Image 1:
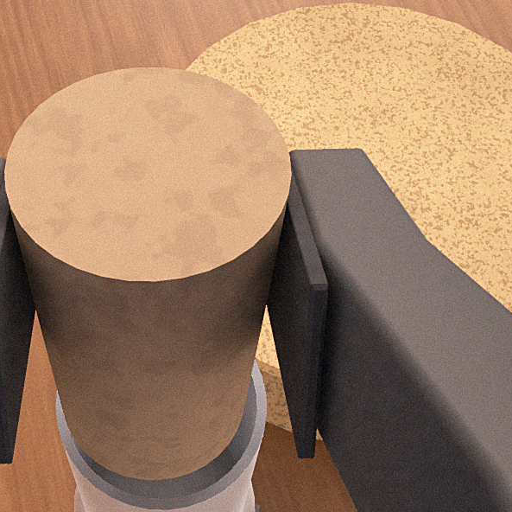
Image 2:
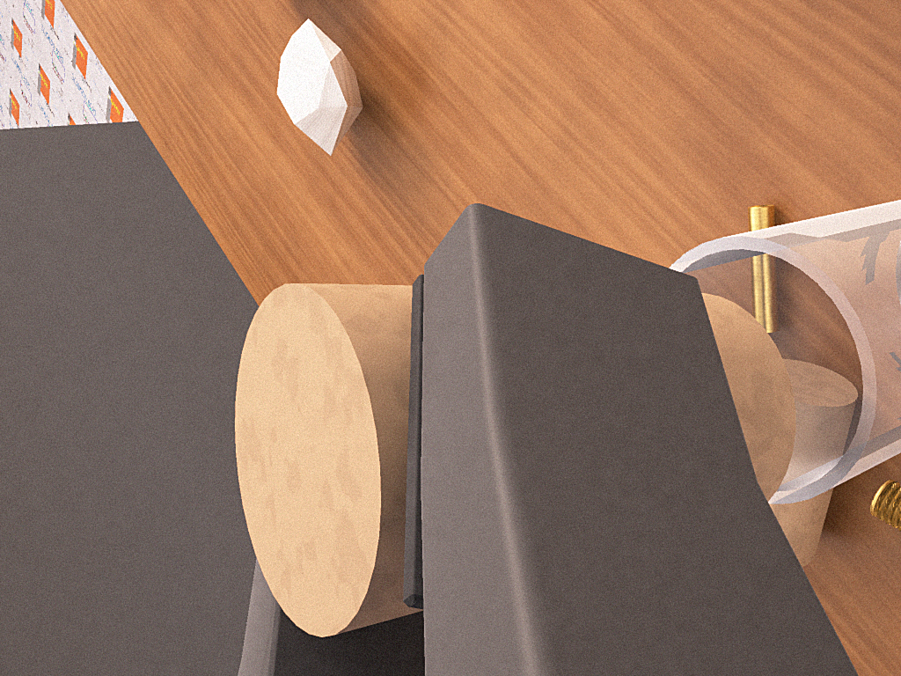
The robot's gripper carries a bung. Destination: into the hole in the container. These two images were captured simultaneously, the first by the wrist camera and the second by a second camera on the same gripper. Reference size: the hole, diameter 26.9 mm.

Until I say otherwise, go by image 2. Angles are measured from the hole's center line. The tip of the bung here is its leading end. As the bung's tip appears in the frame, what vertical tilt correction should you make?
Tip tilted up

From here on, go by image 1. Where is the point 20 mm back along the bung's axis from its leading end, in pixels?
(150, 308)

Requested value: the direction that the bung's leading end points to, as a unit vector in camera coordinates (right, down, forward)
[0.04, 0.66, 0.75]

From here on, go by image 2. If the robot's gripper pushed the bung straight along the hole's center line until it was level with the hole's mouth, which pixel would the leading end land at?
(749, 390)

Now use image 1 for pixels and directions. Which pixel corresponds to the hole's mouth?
(160, 400)

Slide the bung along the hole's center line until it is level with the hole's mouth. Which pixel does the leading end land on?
(153, 413)

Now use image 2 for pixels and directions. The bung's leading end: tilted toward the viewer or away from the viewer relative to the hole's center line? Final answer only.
toward

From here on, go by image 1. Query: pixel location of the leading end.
(152, 392)

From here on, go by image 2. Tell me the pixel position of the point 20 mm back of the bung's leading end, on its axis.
(546, 427)

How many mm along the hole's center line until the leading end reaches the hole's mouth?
8.7 mm

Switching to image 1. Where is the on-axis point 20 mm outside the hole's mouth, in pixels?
(158, 347)

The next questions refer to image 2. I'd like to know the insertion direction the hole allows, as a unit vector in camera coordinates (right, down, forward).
[0.78, -0.19, 0.59]

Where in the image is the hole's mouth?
(746, 371)

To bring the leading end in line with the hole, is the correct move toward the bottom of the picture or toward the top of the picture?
up

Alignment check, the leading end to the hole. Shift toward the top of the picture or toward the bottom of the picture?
up

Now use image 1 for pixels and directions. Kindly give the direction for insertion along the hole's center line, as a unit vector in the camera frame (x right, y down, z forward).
[0.04, 0.52, 0.85]

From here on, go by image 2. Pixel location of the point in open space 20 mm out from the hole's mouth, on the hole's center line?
(621, 415)

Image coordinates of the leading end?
(698, 409)
